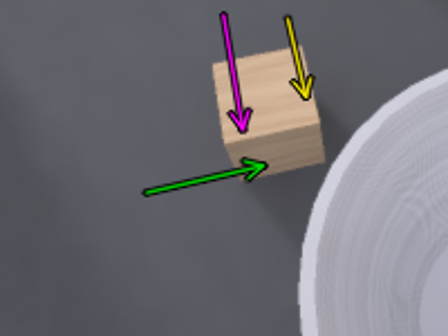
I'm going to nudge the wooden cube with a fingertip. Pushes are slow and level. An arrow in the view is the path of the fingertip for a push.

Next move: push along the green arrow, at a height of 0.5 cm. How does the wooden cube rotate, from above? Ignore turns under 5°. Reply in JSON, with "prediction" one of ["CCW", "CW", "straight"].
{"prediction": "CCW"}
